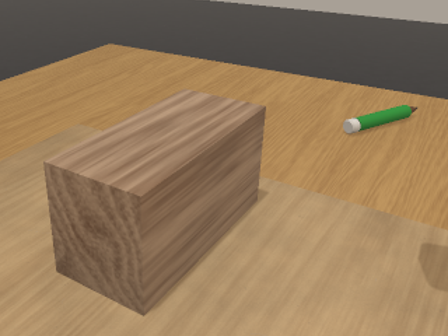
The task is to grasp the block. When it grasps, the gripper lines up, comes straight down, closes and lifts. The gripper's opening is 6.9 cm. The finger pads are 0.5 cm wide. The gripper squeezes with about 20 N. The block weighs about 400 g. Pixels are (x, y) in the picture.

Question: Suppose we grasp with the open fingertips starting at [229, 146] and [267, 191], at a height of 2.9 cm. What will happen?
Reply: It slips out as the fingers close.
